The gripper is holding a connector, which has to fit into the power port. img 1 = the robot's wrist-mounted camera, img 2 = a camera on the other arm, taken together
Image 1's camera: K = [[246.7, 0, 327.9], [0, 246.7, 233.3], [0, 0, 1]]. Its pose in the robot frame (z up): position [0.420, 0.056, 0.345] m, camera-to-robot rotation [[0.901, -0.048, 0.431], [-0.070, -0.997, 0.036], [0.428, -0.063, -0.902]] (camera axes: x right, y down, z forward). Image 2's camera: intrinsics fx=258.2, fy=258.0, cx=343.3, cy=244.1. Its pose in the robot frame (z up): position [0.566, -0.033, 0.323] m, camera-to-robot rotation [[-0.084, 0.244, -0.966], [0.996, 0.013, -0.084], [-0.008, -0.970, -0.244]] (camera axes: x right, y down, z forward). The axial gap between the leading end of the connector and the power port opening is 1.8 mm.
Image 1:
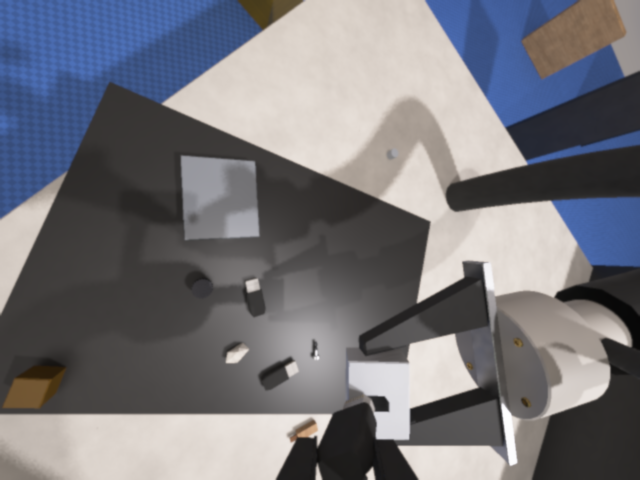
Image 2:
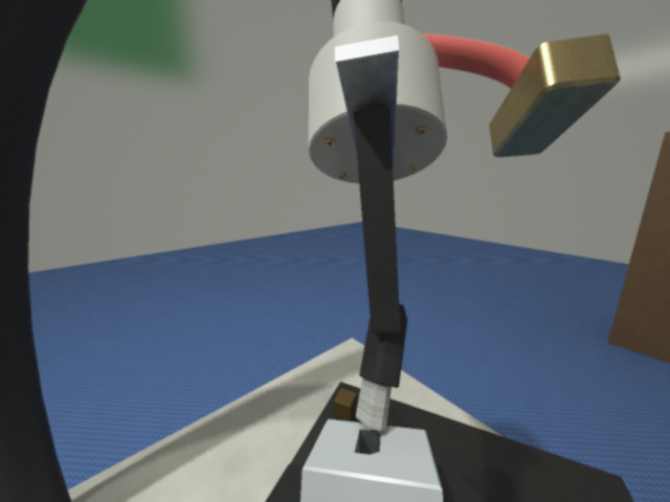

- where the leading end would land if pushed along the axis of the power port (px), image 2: (370, 429)
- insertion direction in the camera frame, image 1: [0.01, 0.04, 1.00]
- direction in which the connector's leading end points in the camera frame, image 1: [0.24, 0.20, 0.95]
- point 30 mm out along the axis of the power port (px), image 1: (386, 452)
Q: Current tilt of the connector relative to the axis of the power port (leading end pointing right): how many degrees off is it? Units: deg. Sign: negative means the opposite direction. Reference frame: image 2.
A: -10
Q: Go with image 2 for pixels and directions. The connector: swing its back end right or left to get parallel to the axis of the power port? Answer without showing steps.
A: left
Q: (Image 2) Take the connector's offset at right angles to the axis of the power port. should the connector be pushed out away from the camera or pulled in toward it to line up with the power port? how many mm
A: pulled in toward the camera, 9 mm
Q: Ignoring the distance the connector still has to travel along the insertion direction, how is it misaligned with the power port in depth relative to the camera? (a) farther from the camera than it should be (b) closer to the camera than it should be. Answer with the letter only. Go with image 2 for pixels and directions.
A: a
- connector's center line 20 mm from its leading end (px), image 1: (352, 425)
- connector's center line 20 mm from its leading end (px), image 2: (379, 369)
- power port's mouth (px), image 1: (374, 403)
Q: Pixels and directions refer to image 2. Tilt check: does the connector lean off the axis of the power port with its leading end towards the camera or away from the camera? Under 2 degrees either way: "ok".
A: towards
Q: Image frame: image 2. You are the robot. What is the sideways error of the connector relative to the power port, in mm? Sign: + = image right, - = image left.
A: +1 mm
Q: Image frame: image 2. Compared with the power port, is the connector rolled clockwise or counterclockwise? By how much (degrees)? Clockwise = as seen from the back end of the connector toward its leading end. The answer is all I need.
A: counterclockwise, 25 degrees
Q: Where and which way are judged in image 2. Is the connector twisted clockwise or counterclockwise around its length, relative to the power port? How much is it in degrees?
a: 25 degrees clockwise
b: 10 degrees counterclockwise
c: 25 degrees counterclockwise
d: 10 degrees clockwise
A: c
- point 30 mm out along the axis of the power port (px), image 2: (369, 352)
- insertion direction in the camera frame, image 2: [-0.03, 0.98, -0.20]
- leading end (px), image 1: (357, 405)
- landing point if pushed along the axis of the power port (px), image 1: (357, 402)
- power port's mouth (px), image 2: (368, 441)
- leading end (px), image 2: (370, 424)
